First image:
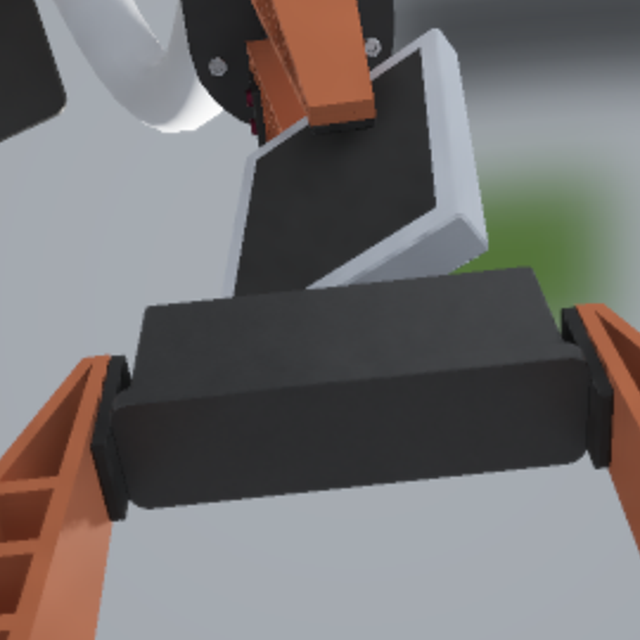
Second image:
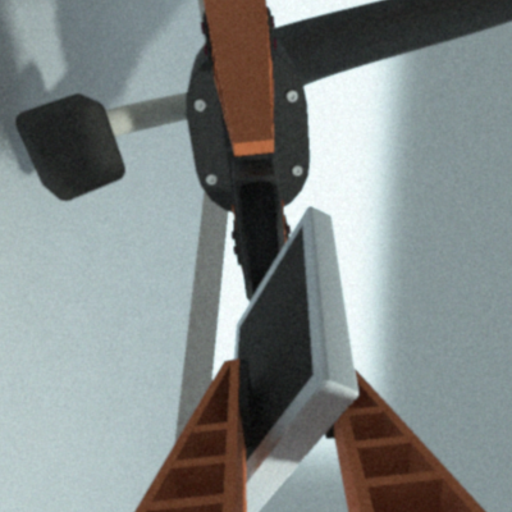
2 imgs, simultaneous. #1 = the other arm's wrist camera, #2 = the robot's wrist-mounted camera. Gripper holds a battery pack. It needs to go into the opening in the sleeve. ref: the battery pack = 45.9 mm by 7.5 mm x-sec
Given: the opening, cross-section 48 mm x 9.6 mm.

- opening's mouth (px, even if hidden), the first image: (342,324)
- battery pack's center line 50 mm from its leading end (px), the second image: (282,401)
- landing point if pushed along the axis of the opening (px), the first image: (345,351)
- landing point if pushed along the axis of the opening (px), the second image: (278,258)
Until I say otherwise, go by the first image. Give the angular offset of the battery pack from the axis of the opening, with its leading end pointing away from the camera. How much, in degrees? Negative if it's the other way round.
+5
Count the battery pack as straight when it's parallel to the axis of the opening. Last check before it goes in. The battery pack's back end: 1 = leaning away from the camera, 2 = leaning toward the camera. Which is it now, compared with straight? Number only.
2
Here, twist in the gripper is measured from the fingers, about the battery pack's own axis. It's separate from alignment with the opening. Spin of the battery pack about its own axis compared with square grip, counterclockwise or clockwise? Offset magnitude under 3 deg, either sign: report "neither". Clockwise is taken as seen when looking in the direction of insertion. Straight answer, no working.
clockwise
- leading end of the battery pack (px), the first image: (341,312)
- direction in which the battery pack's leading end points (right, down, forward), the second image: [-0.03, -0.65, 0.76]
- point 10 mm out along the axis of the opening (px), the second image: (266,276)
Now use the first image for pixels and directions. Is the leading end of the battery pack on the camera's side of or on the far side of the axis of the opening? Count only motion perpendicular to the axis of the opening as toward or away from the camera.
far side
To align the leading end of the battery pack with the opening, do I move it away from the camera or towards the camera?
towards
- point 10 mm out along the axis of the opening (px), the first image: (338,287)
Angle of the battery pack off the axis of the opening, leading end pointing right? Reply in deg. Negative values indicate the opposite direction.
-5
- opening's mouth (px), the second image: (264,259)
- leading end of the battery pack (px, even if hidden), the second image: (280,274)
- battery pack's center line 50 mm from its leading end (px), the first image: (346,148)
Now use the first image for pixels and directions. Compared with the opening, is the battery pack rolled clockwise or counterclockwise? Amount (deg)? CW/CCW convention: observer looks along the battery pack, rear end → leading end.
clockwise, 32 deg
